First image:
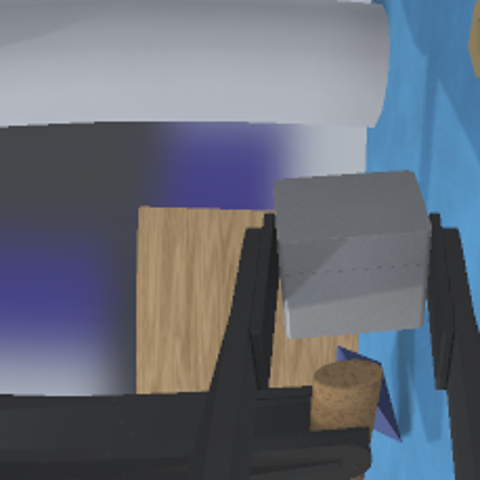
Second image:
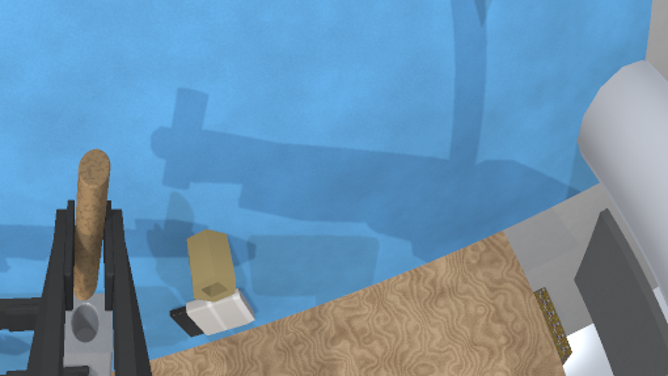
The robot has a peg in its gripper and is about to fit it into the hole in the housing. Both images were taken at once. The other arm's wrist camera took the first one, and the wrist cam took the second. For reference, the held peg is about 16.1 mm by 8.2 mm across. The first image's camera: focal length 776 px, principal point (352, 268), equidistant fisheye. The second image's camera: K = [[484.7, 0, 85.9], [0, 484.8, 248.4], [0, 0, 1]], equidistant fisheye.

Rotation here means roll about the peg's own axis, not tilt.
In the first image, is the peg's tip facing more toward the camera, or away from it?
toward
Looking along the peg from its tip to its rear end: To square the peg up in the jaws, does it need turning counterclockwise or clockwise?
clockwise
